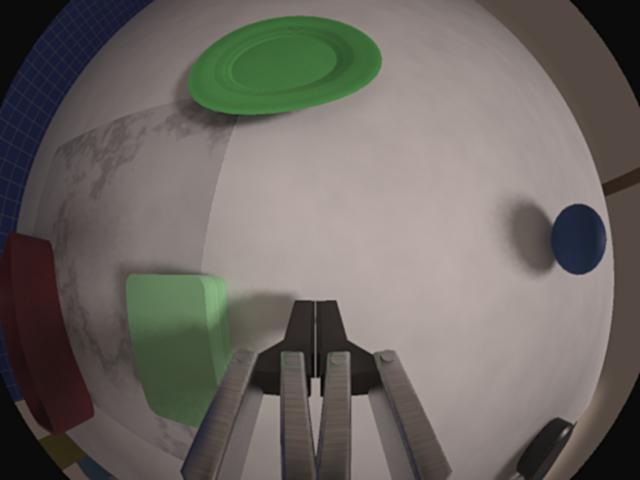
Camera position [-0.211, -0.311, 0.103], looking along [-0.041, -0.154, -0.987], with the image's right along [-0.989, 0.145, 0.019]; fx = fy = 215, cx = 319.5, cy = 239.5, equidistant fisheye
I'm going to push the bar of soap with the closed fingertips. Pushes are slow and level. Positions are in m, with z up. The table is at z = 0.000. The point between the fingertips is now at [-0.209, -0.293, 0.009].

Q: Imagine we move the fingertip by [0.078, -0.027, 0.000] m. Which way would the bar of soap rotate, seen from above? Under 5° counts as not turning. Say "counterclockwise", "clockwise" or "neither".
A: counterclockwise

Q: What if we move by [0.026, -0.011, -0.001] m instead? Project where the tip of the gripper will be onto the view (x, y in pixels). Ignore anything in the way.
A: [254, 295]

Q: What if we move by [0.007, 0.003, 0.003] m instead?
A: [300, 325]
